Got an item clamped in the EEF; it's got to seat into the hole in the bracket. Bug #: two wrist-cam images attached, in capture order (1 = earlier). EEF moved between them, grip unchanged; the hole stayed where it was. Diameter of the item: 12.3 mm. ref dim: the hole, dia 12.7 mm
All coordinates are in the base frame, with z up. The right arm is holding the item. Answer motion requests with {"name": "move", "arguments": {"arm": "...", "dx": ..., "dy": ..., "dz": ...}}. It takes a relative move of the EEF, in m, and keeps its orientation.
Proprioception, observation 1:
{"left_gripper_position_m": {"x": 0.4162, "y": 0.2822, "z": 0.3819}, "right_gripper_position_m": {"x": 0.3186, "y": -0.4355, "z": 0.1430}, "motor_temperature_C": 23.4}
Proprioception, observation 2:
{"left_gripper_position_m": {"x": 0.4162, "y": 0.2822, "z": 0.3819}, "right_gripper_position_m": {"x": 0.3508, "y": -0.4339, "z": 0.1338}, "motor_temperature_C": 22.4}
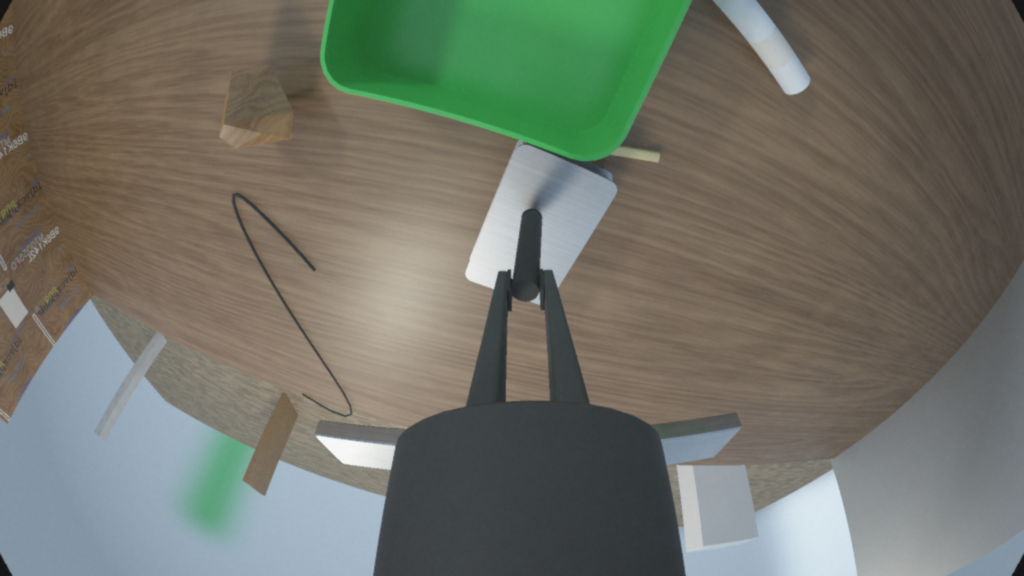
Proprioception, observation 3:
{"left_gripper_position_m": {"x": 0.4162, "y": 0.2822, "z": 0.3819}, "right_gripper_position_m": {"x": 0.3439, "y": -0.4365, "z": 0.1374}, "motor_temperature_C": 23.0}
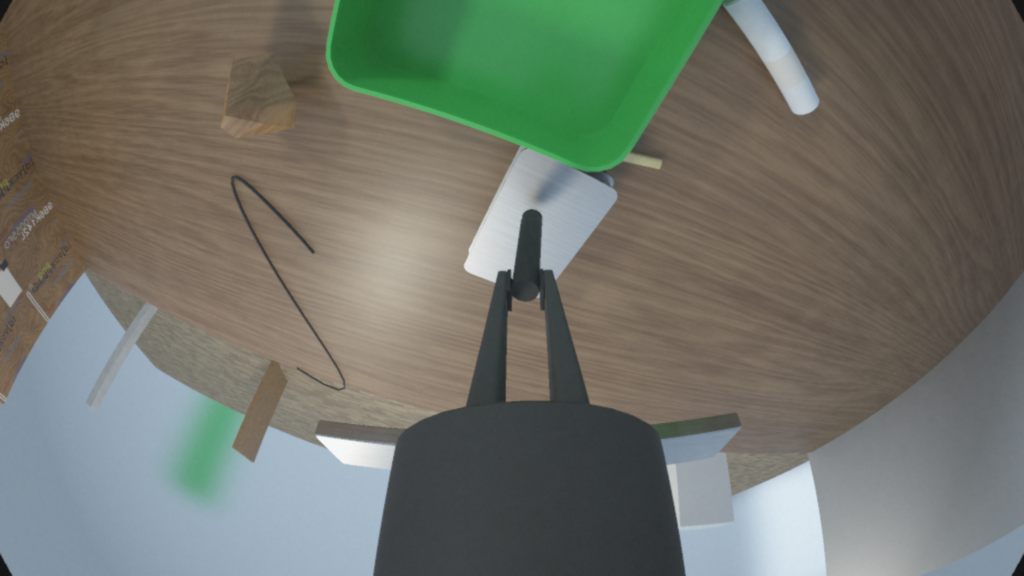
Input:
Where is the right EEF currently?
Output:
{"x": 0.3439, "y": -0.4365, "z": 0.1374}

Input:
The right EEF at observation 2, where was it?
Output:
{"x": 0.3508, "y": -0.4339, "z": 0.1338}

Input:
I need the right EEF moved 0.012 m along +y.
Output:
{"name": "move", "arguments": {"arm": "right", "dx": 0.0000, "dy": 0.0120, "dz": 0.0000}}
